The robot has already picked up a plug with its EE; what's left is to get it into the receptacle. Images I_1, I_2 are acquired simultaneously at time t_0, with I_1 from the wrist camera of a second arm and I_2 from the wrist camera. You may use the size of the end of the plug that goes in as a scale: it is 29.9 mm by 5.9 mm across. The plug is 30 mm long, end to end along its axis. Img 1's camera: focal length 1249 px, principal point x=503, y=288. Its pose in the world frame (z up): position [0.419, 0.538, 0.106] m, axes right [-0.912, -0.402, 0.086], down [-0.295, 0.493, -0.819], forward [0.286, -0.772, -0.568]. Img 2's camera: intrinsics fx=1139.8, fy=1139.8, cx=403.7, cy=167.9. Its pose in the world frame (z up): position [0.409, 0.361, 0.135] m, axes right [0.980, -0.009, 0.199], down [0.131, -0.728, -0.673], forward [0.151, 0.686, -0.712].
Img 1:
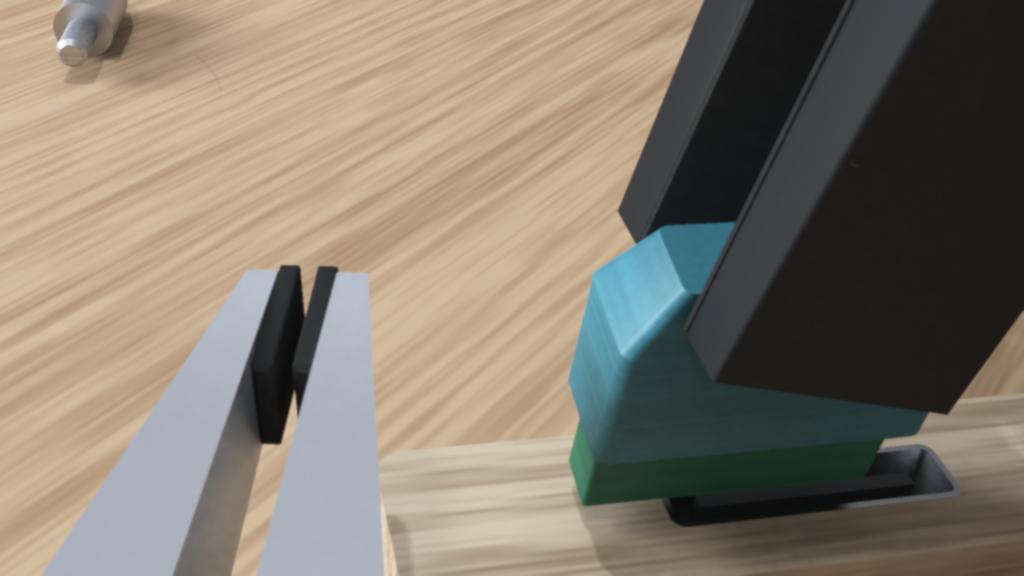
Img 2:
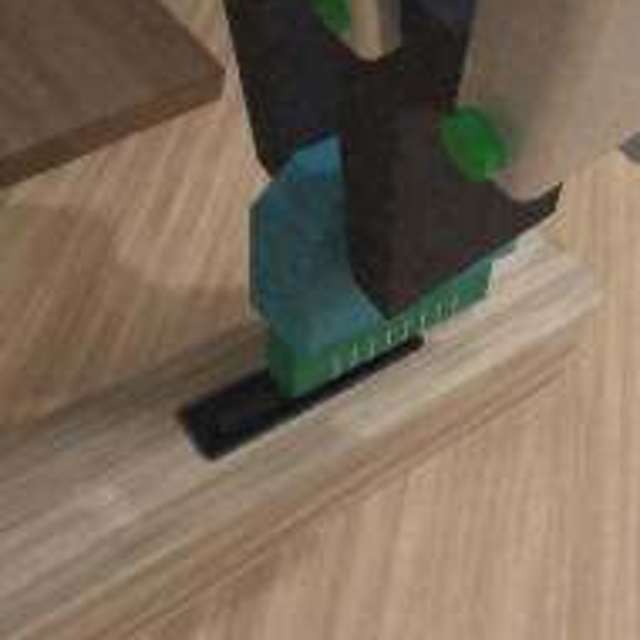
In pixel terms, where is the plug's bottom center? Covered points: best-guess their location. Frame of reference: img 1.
x=718, y=469

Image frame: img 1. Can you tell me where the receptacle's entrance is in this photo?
x=808, y=483

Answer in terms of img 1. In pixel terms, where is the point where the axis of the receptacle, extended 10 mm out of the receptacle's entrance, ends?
x=831, y=409

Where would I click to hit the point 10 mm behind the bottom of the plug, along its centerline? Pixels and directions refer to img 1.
x=743, y=405

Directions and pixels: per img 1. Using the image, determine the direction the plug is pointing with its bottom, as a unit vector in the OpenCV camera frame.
[-0.12, 0.71, 0.69]

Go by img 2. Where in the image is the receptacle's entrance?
x=305, y=376

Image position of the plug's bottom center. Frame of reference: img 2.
x=380, y=331

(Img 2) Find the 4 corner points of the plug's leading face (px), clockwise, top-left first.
x=264, y=367, x=457, y=271, x=487, y=298, x=292, y=400

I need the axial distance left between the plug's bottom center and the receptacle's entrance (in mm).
2.8 mm

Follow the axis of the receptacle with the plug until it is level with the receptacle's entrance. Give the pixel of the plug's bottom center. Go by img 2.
x=376, y=344

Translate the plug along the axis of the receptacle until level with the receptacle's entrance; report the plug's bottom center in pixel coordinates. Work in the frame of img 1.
x=713, y=489

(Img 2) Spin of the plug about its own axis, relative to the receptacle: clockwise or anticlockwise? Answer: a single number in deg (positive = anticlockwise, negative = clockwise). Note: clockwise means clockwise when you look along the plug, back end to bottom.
0

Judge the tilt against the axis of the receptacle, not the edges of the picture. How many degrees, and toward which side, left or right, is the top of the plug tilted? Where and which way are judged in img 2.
7 degrees, left

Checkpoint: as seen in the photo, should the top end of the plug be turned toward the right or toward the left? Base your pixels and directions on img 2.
right

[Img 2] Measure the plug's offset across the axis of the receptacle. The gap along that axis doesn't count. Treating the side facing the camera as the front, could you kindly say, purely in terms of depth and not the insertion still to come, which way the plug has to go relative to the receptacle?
Toward the front

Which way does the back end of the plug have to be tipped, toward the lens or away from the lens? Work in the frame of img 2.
Toward the lens

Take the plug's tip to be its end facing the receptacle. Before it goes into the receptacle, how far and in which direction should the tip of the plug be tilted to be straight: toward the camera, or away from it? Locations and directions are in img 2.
7° away from the camera
